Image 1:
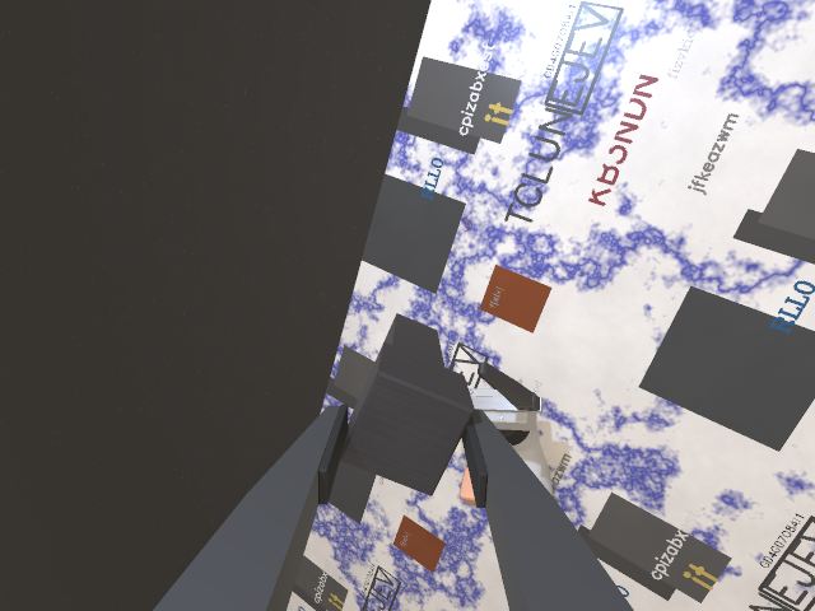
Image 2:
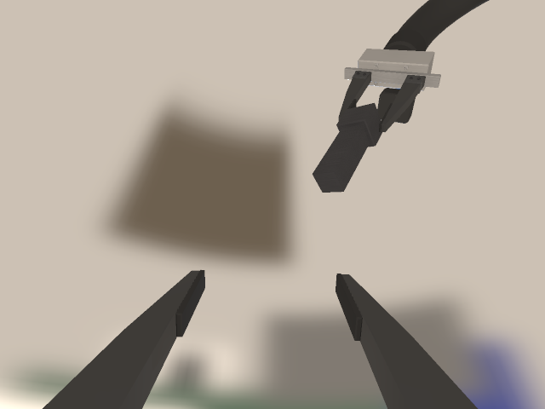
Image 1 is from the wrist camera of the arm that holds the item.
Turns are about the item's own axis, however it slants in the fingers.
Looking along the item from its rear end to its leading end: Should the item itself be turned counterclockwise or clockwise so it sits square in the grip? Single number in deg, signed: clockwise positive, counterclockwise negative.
-21.9
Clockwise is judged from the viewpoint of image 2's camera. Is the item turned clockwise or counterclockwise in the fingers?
Counterclockwise
